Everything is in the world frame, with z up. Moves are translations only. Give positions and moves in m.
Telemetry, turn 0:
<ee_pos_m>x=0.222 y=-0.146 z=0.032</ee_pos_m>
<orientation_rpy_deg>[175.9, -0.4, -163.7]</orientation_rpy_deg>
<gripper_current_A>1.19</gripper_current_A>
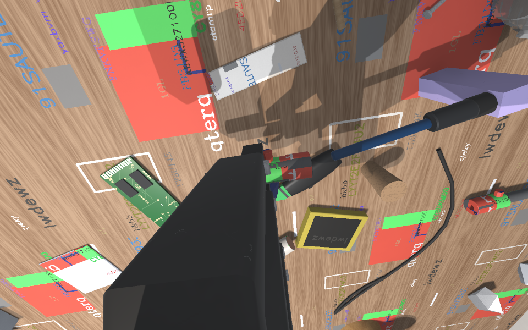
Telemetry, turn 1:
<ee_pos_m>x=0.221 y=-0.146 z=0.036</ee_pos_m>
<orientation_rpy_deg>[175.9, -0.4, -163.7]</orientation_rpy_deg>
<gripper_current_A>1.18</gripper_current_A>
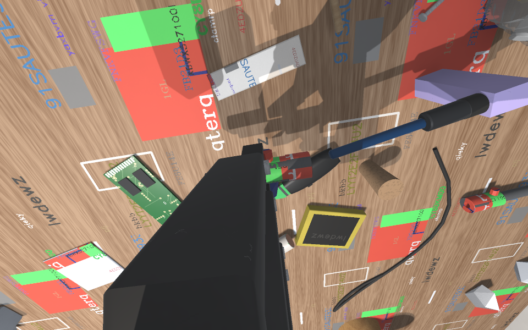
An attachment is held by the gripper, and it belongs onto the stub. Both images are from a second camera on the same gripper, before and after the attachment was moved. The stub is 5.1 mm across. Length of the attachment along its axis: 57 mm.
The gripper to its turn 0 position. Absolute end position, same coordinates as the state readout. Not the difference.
x=0.222 y=-0.146 z=0.032
